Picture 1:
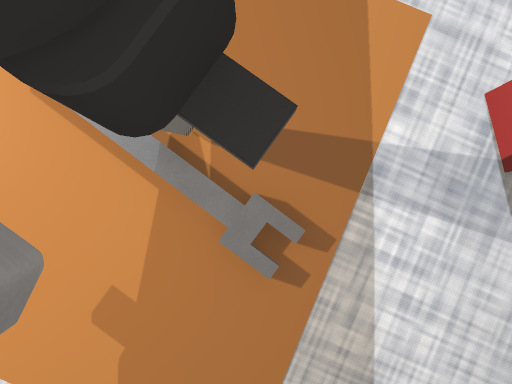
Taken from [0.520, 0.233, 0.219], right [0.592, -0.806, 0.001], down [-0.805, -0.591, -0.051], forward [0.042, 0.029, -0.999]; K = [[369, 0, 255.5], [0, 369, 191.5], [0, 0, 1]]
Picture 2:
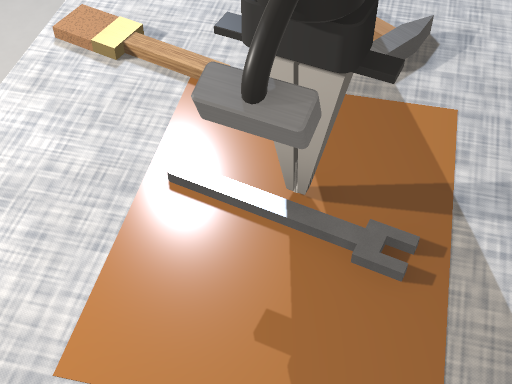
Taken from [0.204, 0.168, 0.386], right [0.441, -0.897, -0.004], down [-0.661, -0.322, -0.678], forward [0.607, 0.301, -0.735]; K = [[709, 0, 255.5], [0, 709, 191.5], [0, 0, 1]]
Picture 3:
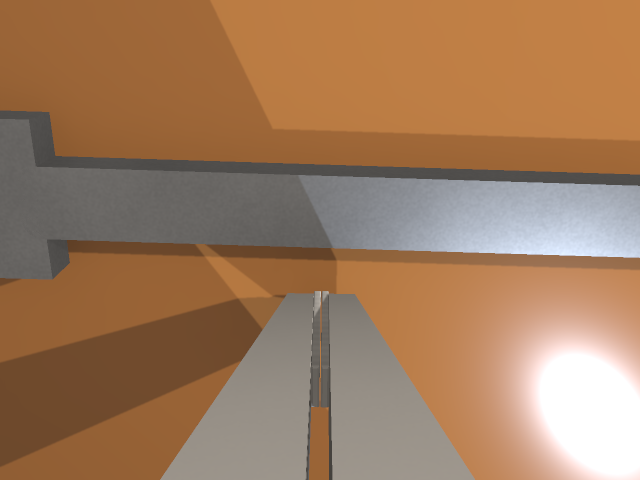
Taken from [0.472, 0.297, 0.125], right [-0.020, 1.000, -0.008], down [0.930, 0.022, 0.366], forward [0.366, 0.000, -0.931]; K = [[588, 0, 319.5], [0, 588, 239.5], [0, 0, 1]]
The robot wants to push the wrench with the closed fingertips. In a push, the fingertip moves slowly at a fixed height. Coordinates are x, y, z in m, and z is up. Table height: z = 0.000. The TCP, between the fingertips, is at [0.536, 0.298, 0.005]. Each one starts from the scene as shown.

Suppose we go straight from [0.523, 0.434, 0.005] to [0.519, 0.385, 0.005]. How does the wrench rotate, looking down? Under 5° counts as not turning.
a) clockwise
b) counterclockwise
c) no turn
c

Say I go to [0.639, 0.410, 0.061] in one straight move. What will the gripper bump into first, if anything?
Nothing

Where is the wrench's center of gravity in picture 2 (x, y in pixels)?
[295, 215]

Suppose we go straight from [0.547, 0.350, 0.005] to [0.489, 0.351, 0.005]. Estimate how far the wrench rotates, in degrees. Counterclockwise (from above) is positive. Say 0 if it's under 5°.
19

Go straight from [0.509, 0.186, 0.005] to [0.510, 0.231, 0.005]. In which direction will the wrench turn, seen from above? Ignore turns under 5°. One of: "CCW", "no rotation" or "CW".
no rotation

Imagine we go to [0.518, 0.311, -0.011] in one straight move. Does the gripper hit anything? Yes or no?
Yes

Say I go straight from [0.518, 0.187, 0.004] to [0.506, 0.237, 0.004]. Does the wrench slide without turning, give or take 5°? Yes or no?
Yes

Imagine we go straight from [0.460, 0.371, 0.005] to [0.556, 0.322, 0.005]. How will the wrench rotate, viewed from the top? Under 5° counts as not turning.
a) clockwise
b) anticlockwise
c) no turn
a

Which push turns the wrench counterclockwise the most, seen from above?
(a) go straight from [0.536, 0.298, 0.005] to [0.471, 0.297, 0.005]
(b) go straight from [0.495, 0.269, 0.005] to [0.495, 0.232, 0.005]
(a)

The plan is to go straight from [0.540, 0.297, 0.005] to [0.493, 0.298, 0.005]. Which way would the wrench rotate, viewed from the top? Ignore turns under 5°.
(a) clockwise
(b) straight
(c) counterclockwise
c
